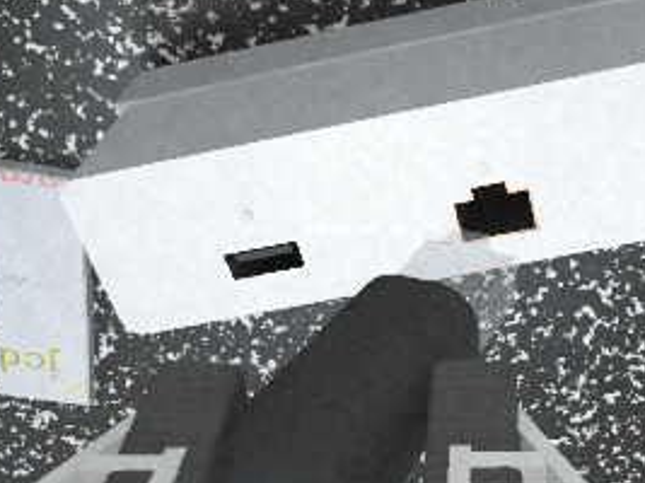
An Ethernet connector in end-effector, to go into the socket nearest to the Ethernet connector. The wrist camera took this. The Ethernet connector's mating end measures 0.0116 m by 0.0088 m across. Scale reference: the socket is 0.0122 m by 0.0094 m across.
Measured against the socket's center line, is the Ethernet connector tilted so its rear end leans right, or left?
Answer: left
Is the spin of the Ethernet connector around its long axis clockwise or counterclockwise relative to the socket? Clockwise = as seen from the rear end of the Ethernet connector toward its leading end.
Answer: clockwise
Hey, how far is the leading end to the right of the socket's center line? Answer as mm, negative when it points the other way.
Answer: -3.2
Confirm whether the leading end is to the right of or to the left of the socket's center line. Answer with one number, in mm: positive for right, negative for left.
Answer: -3.2
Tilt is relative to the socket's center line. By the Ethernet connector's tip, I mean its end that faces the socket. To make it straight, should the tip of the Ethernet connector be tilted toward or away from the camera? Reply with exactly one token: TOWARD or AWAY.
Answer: TOWARD
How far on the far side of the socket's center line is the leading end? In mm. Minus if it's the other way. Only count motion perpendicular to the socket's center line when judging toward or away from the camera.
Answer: -12.3
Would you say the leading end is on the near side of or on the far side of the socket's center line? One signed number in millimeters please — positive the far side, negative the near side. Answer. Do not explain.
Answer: -12.3
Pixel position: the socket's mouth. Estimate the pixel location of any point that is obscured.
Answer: [495, 215]
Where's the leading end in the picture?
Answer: [472, 270]
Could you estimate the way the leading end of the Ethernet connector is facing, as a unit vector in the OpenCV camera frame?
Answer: [0.35, -0.46, 0.82]
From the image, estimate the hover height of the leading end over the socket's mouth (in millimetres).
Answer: 37.3 mm
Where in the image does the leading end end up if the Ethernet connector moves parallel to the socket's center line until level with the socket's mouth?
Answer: [474, 145]
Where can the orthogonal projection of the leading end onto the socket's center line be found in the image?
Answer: [498, 351]
